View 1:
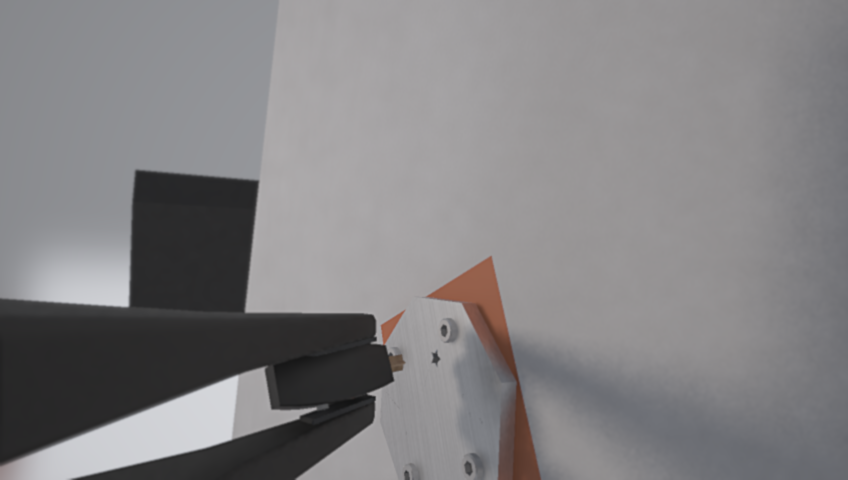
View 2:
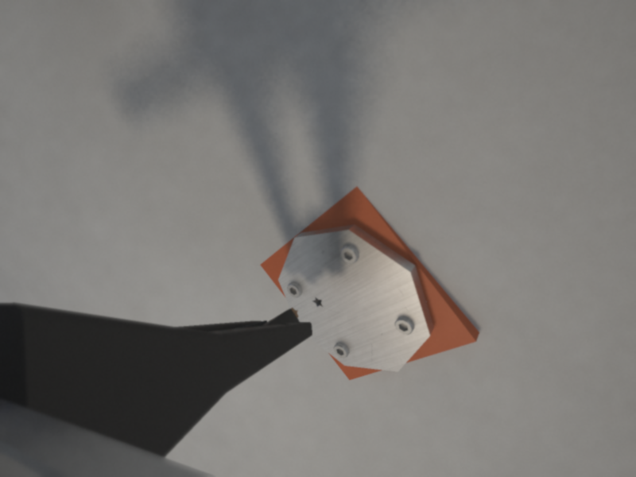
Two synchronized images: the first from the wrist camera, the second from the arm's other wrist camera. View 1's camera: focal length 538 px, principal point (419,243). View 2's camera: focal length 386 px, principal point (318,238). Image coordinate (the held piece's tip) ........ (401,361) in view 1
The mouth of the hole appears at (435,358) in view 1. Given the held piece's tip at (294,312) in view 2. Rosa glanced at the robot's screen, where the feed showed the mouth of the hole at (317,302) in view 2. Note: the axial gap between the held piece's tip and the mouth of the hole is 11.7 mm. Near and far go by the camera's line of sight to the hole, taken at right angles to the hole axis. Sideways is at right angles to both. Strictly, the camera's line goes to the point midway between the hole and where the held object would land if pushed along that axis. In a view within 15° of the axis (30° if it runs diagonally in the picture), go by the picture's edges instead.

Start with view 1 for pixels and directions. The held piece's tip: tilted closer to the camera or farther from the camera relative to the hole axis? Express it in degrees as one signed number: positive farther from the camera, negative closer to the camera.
4.9
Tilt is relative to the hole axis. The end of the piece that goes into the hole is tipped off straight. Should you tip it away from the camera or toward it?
toward
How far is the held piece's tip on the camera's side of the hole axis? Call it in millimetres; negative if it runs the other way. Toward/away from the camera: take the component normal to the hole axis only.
4
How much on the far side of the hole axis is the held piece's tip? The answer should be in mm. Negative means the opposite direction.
-4
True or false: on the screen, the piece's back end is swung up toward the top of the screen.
False
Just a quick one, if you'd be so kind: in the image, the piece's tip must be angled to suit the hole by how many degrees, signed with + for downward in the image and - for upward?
+6.3°
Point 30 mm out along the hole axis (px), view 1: (319,364)
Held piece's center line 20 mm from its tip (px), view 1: (322,377)
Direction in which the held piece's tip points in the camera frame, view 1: [0.79, -0.02, 0.61]
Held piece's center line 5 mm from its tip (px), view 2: (286,320)
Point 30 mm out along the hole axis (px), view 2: (263,357)
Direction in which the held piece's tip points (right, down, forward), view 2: [0.49, -0.31, 0.82]
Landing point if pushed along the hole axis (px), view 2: (313,293)
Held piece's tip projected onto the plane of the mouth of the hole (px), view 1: (443,359)
